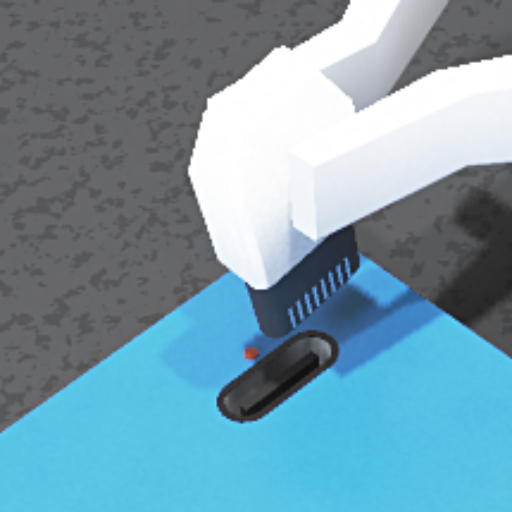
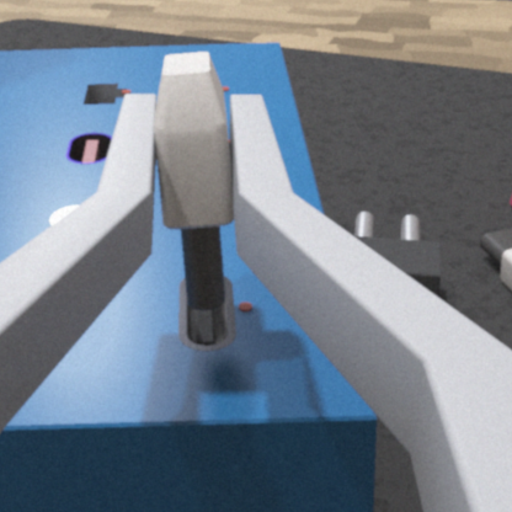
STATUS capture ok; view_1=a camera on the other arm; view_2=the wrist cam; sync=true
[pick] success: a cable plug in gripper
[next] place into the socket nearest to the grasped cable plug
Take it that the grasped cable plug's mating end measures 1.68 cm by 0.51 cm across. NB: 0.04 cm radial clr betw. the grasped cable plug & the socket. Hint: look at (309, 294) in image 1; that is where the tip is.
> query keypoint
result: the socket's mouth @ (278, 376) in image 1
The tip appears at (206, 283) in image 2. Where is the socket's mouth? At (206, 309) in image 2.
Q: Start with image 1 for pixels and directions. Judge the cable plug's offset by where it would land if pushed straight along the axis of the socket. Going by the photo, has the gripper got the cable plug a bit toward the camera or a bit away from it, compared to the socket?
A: A bit away from the camera, 4.2 mm.

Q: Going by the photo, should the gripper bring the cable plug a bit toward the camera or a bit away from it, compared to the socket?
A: A bit toward the camera, 4.2 mm.

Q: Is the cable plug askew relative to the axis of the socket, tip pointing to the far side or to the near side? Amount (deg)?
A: 7° to the far side

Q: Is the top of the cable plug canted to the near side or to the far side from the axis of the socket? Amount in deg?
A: 7° to the near side
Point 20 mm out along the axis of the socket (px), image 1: (257, 252)
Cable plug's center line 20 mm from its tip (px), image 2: (193, 144)
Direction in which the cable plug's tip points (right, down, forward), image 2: [0.09, 0.97, 0.21]
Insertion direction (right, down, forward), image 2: [0.03, 0.94, 0.35]
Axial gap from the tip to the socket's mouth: 0.0090 m
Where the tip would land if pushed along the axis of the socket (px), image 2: (207, 338)
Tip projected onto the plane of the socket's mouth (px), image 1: (316, 347)
